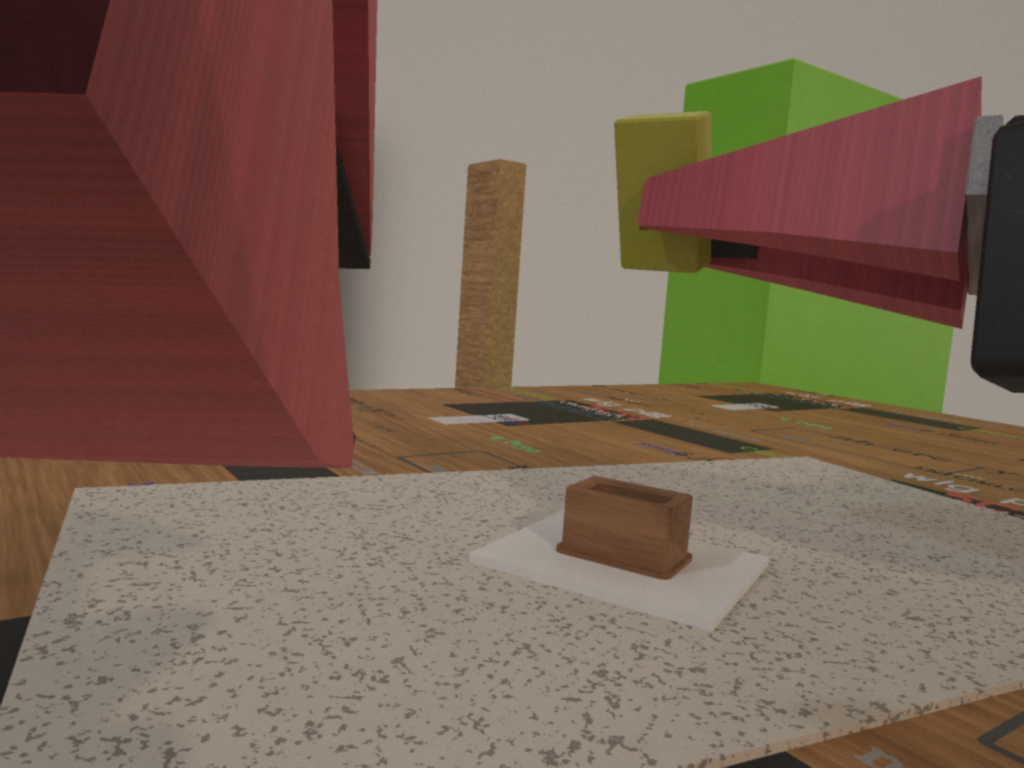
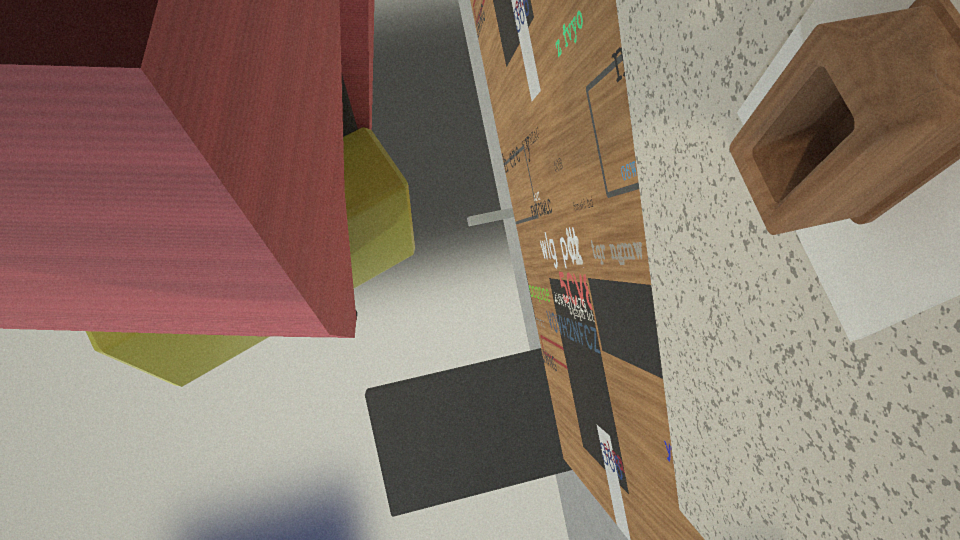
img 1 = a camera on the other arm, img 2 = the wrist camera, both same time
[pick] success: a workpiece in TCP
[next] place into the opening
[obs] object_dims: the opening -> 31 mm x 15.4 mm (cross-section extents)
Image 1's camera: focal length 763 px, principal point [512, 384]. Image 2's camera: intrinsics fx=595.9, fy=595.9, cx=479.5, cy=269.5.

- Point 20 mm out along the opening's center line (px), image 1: [634, 439]
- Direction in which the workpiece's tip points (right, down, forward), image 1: [0.11, 0.91, 0.41]
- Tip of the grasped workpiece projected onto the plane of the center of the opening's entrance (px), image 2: [798, 116]

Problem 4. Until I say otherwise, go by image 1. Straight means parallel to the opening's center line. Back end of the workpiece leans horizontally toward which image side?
Left
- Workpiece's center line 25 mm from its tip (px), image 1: [663, 197]
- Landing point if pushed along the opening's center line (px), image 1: [644, 492]

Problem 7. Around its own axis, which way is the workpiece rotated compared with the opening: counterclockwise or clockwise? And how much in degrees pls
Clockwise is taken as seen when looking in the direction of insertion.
2 degrees clockwise

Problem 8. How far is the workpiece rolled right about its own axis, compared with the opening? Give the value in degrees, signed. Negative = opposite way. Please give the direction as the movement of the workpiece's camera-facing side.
-2

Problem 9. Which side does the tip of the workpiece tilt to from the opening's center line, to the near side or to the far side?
Far side

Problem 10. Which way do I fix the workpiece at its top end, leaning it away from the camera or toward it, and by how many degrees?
Away from the camera, 19°
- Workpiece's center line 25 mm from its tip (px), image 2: [275, 259]
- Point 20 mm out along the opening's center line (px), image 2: [705, 158]
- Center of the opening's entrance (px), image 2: [791, 141]
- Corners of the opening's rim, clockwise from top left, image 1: [584, 487], [600, 479], [675, 494], [661, 503]
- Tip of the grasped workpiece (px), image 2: [395, 194]
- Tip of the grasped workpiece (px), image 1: [665, 266]
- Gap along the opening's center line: 85.2 mm
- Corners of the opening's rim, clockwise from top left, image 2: [815, 63], [852, 126], [771, 206], [745, 152]
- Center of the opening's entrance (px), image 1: [629, 490]

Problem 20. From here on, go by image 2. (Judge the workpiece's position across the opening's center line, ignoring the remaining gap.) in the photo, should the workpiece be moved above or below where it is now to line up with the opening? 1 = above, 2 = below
2

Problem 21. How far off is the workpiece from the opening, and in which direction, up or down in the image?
4.9 mm up

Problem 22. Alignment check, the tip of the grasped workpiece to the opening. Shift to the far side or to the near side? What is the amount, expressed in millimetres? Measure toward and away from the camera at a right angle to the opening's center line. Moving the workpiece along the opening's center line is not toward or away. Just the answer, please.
3.1 mm to the far side

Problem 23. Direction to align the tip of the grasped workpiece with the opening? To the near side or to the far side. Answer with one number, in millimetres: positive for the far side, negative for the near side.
3.1
